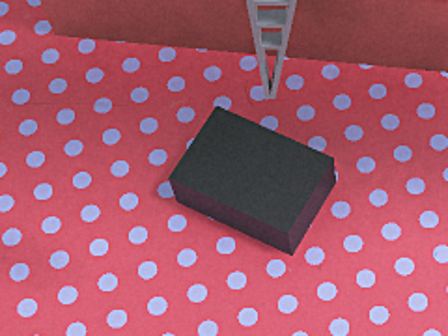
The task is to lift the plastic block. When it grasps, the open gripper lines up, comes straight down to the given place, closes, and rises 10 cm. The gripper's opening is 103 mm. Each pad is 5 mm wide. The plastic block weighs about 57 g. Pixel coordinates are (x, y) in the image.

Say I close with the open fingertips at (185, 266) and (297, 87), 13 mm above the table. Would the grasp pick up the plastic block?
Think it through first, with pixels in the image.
Way in: clear.
The fingers overlap it by 11 mm from their tips.
Width at the pads: 41 mm
Once gripped, the pads press on it head-on.
Weight: about 57 g
Center of mass: (254, 180), 5 mm horizontally from the middle of where it's gripped
The pads can hold that.
Answer: Yes
